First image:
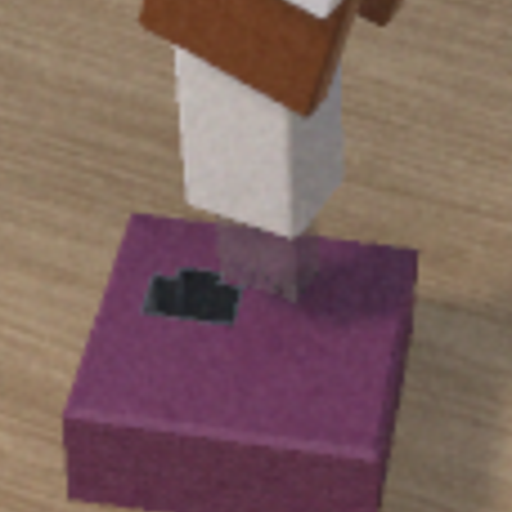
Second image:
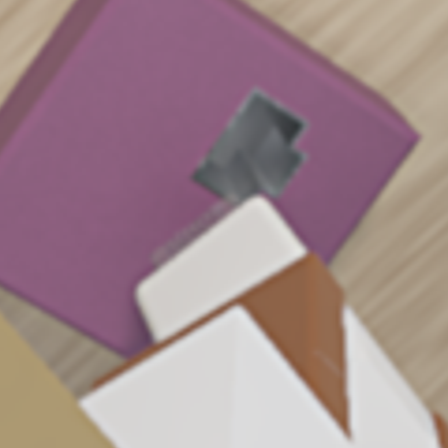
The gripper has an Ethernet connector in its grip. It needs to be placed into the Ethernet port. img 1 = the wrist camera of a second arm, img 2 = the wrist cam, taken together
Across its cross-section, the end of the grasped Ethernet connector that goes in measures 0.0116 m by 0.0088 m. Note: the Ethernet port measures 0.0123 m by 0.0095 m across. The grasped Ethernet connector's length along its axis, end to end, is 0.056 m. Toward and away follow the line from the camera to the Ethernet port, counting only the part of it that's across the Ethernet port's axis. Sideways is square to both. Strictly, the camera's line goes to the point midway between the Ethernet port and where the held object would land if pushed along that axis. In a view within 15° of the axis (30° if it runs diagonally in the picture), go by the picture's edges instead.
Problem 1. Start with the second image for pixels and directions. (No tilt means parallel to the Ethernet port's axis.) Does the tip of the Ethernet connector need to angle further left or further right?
Further right

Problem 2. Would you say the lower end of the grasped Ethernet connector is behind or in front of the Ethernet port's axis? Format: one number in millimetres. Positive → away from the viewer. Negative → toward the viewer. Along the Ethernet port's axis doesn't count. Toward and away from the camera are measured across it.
5

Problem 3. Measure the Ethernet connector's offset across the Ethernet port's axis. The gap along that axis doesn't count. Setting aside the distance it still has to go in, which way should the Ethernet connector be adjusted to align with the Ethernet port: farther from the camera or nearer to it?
Nearer

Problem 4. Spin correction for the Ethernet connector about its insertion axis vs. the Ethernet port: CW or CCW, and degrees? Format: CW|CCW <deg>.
CCW 18

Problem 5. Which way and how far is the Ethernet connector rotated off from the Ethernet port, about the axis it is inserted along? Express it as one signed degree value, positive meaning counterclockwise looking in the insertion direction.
-18°
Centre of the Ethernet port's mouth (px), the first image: (192, 300)
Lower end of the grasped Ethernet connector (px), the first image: (269, 275)
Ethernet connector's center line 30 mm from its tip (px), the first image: (260, 102)
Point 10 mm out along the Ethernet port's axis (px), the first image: (191, 247)
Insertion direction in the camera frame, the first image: [-0.01, 0.74, 0.67]
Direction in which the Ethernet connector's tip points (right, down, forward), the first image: [0.04, 0.75, 0.66]
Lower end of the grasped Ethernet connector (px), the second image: (207, 244)
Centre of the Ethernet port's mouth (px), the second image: (249, 150)
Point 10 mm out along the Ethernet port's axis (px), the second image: (265, 177)
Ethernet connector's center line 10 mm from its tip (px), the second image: (225, 274)
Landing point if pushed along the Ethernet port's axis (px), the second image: (199, 225)
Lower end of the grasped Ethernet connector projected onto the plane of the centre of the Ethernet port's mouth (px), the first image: (268, 308)
